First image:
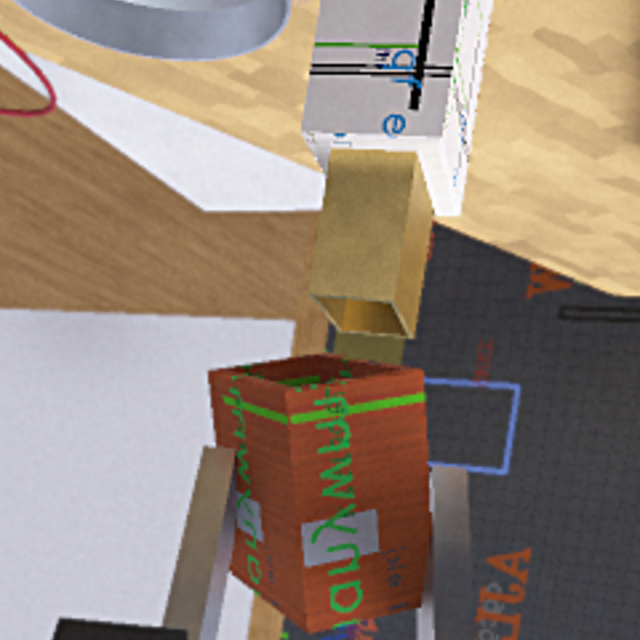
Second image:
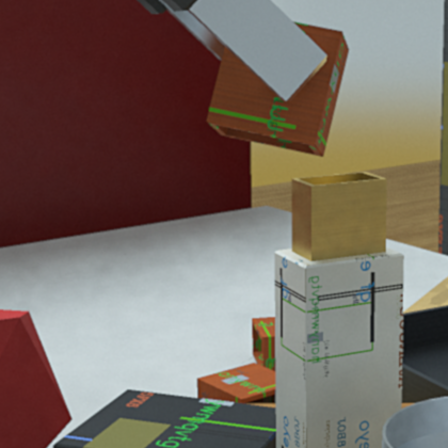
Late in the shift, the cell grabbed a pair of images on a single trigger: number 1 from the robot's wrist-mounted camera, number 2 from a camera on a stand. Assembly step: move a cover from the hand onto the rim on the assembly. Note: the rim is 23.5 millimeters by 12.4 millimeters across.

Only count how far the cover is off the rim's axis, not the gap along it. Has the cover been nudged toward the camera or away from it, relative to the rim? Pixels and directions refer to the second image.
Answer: Toward it
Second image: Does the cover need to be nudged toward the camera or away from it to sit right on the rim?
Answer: Away from it
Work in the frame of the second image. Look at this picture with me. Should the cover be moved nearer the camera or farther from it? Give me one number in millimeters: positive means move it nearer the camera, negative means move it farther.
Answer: -11.9 mm
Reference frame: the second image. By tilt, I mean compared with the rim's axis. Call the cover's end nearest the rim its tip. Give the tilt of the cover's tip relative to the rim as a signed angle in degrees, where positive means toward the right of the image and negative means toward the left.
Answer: -14°
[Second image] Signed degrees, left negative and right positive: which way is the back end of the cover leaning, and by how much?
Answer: +14°
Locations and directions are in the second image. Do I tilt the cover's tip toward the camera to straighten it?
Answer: No.
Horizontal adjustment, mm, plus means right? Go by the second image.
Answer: 19.9 mm
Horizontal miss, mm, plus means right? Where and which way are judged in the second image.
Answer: -19.9 mm
